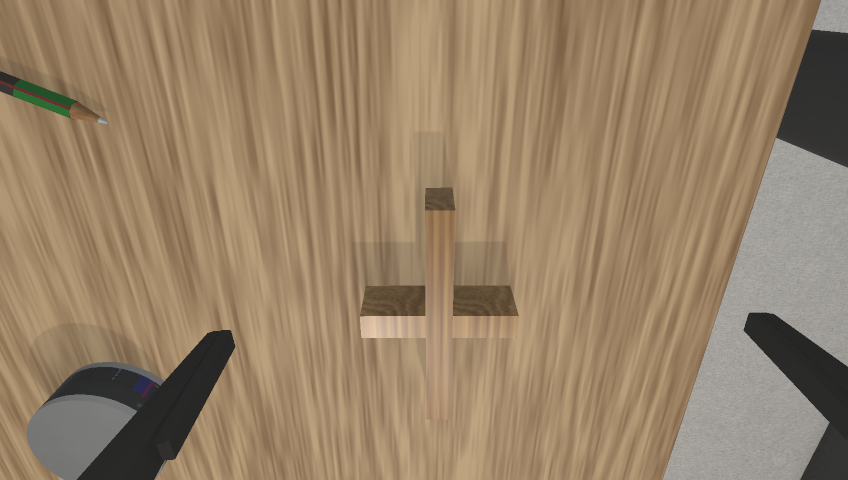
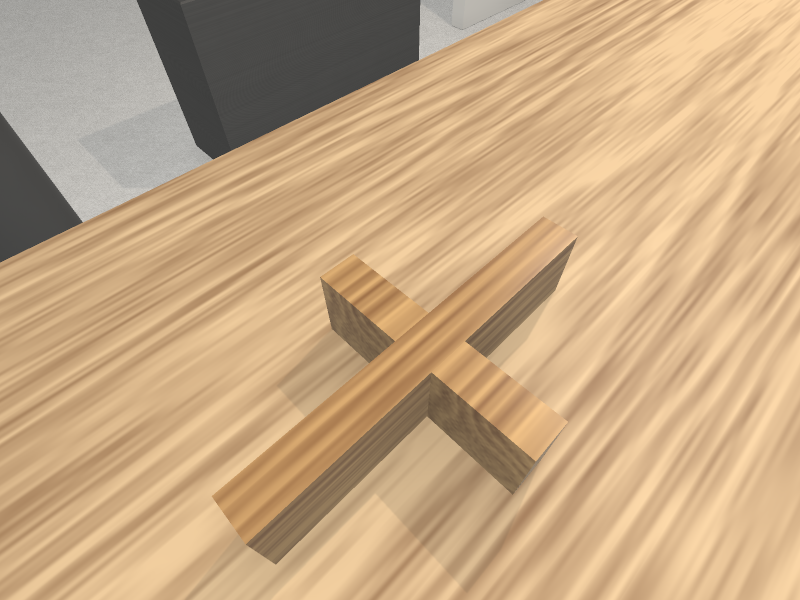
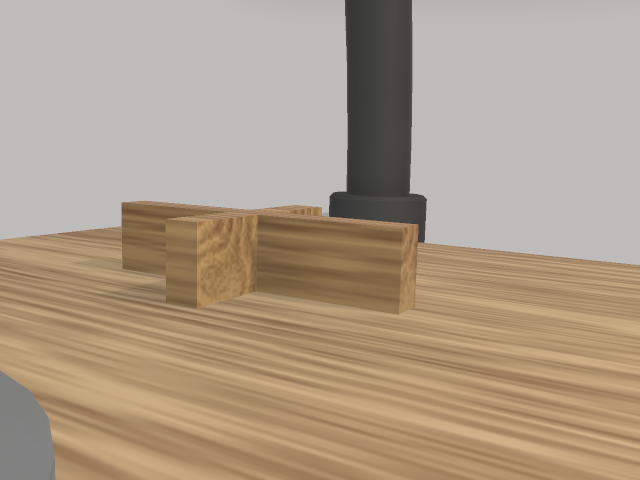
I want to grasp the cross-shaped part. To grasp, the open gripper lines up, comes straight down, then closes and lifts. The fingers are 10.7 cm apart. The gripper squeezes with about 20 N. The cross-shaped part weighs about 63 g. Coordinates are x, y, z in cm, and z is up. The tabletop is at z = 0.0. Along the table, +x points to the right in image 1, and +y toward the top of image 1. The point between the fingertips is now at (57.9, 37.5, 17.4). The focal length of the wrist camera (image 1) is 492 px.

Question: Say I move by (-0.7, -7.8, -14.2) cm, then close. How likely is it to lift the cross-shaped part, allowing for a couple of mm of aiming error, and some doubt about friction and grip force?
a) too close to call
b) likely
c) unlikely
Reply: a

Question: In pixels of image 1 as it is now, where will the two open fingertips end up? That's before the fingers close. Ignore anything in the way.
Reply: (336, 288) and (535, 281)

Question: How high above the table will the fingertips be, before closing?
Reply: 3.2 cm
